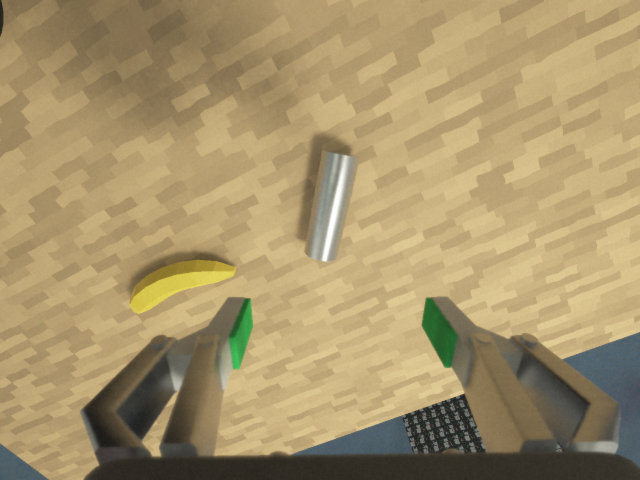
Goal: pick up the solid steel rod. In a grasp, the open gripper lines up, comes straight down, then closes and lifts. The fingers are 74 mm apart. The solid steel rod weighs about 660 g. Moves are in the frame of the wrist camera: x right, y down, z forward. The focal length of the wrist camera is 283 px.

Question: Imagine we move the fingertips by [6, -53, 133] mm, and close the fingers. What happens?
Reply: It slips out of the fingers as they lift.

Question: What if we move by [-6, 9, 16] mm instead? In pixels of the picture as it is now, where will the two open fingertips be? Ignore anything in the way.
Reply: [247, 322] and [398, 321]

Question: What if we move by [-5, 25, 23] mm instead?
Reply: [253, 350] and [397, 349]
